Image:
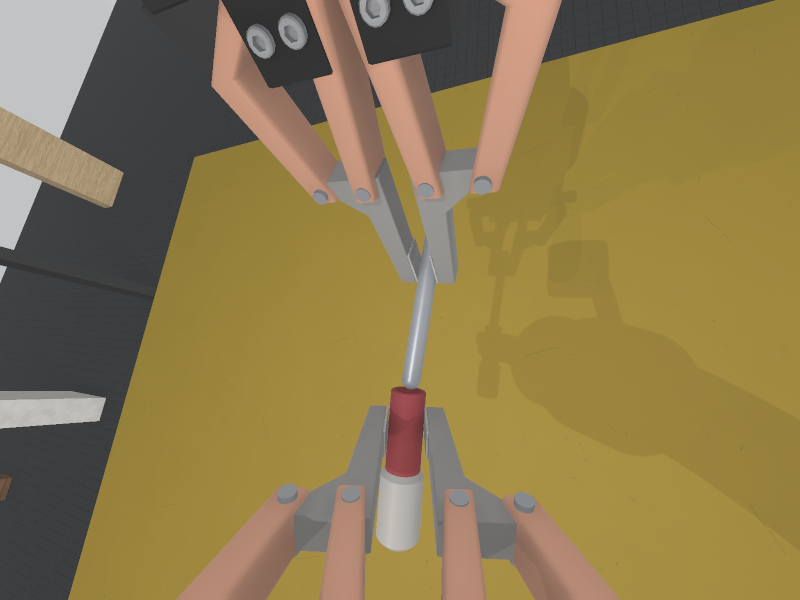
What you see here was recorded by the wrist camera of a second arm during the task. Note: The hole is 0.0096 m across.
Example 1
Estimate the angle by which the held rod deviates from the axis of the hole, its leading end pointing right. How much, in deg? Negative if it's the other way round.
-5
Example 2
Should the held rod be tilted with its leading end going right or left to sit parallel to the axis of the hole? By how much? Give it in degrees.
5° right
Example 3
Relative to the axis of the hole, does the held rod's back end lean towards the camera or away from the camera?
Away
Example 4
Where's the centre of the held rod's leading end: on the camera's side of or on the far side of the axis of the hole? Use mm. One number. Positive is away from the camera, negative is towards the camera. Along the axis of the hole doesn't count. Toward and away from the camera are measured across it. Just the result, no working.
1.4
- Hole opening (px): (408, 390)
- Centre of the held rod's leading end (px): (409, 389)
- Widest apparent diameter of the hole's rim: 25 px
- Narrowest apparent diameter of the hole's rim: 6 px
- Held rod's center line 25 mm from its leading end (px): (419, 325)
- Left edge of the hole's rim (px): (396, 389)
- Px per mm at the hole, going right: 2.6
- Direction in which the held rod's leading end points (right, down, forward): [-0.16, 0.98, -0.10]
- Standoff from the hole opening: 0.2 mm
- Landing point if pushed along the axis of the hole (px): (409, 389)
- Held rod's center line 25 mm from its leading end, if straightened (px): (414, 324)
